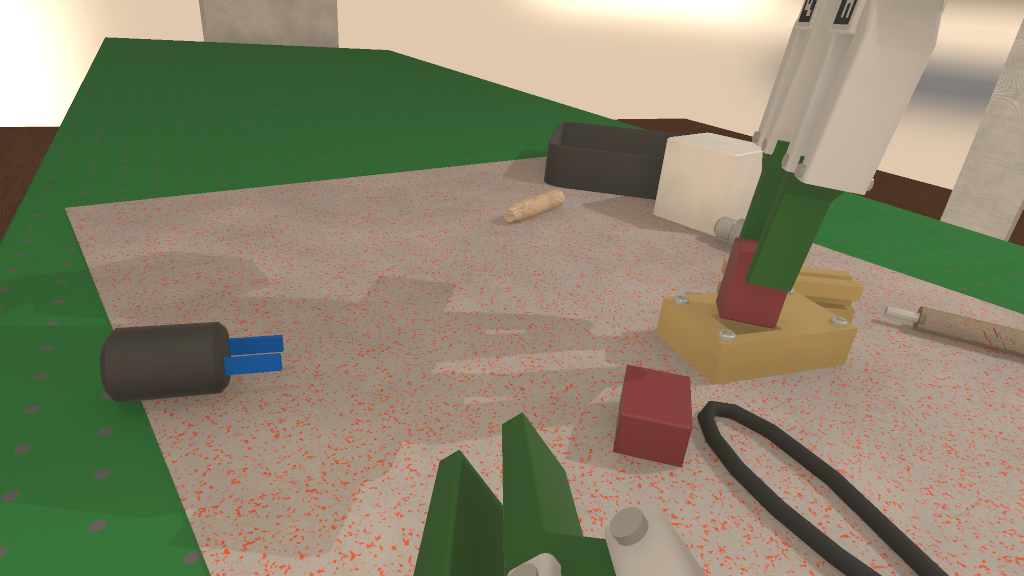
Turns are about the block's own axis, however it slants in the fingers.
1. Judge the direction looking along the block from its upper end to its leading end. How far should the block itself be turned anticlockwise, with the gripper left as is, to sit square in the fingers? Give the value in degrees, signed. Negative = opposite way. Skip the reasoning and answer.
+6
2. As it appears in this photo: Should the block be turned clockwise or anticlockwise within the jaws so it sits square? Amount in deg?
Anticlockwise, 6 deg
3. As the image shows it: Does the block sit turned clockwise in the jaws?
Yes
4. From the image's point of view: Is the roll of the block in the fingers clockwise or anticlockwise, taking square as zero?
Clockwise
